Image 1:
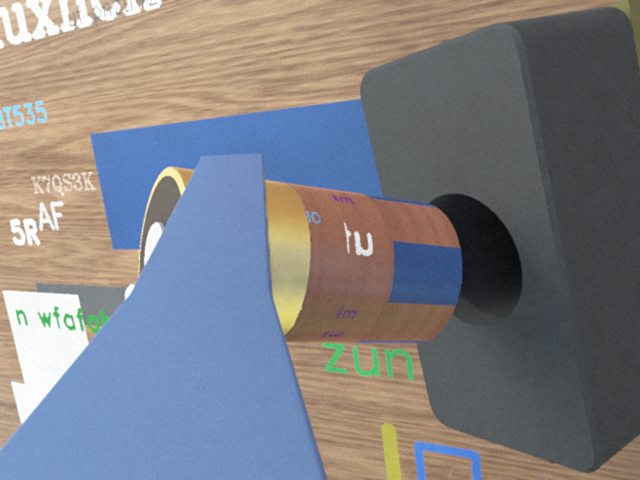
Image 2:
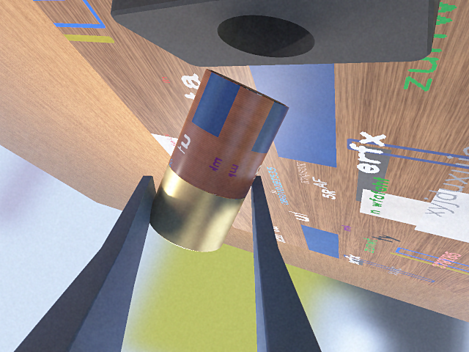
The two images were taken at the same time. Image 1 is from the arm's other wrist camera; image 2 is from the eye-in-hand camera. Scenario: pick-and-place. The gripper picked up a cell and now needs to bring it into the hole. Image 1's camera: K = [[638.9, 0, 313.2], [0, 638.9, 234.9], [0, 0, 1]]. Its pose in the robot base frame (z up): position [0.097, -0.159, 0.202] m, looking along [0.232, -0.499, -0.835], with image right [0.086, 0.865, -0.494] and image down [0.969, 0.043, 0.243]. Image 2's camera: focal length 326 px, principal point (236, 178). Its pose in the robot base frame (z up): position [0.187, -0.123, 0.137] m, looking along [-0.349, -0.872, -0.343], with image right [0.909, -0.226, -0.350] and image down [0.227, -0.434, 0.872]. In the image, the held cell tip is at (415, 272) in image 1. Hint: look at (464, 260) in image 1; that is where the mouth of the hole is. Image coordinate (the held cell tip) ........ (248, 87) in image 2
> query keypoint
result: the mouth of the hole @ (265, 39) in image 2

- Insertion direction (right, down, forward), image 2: [0.15, -0.99, -0.03]
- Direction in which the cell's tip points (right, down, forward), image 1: [0.88, 0.09, 0.48]
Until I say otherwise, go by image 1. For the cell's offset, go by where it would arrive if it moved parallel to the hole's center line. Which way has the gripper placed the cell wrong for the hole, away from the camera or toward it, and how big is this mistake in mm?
Toward the camera, 2.6 mm.
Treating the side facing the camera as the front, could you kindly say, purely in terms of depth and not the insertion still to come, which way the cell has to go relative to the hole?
Toward the back
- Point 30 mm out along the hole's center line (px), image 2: (252, 121)
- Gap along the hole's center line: 18.1 mm
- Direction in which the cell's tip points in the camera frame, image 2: [0.41, -0.87, -0.27]
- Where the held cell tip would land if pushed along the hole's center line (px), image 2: (256, 37)
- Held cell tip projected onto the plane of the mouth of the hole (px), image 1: (467, 250)
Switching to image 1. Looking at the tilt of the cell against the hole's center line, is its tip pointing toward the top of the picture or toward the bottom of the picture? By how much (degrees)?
Down, 21.4 degrees
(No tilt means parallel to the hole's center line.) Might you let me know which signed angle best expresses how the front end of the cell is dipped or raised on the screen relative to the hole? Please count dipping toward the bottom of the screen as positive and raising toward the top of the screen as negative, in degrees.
+21.4°
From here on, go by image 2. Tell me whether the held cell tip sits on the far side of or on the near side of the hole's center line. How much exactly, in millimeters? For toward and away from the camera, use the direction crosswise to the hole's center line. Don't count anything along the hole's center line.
Near side, 0.3 mm
